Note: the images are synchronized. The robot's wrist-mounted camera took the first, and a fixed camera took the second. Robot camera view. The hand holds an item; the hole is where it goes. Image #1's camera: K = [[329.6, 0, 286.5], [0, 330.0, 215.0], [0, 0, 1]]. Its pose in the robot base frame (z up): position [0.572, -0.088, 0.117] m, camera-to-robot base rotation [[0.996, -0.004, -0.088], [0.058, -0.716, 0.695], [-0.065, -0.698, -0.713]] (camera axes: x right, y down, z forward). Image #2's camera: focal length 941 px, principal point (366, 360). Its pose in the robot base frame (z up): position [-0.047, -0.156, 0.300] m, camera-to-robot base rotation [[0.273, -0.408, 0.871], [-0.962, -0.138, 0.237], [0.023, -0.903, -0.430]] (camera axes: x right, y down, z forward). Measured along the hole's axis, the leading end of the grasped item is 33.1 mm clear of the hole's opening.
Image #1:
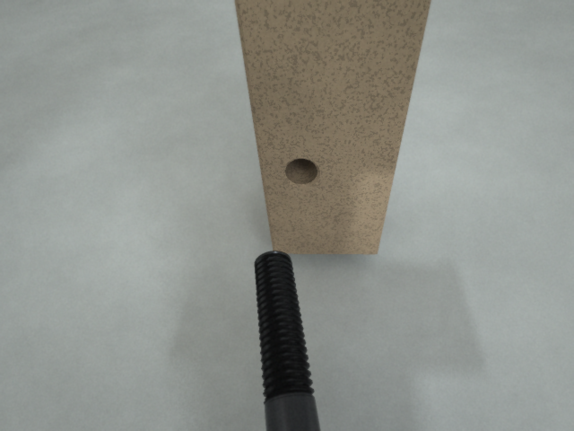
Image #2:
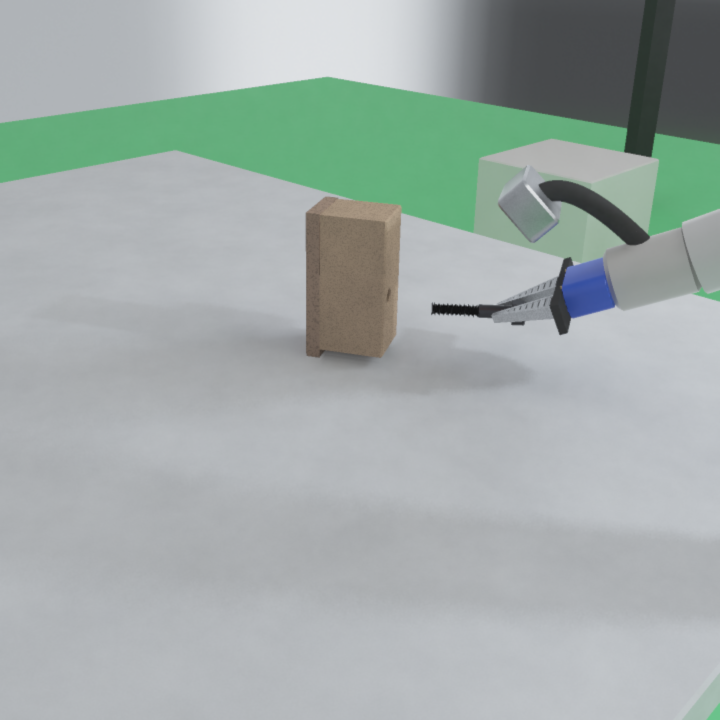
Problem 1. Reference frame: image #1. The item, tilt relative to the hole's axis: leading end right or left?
left
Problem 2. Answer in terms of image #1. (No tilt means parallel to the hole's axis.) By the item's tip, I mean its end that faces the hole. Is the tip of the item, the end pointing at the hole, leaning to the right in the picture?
No
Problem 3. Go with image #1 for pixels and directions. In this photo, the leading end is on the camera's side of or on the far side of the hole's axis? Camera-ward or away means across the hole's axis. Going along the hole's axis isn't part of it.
far side
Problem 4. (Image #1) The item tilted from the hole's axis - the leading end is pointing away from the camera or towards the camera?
away
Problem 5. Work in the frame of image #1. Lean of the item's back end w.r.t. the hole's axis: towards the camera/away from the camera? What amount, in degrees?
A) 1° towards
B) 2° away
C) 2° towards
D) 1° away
C
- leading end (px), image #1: (272, 261)
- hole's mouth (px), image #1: (301, 173)
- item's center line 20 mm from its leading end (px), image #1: (281, 335)
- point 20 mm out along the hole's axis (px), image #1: (299, 218)
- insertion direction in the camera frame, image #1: [0.06, -0.72, 0.70]
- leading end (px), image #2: (431, 308)
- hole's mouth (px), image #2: (388, 296)
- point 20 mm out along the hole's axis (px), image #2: (415, 299)
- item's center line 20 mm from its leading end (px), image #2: (459, 310)
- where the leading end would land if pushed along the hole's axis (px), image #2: (386, 302)
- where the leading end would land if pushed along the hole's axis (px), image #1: (281, 180)
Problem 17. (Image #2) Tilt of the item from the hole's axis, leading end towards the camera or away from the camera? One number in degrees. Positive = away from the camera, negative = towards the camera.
-10
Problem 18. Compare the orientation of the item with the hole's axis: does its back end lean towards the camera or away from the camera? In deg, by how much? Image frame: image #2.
10° away
